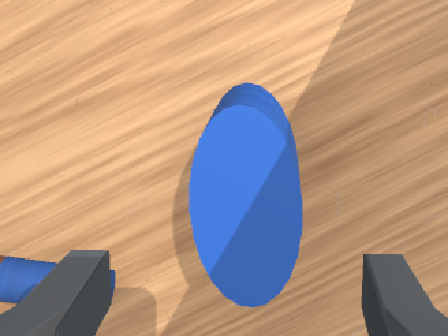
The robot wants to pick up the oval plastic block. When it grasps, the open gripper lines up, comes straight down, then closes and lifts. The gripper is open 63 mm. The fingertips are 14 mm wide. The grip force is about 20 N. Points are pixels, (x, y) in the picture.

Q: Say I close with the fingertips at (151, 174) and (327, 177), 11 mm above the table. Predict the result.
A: It's held firmly, and lifts cleanly.
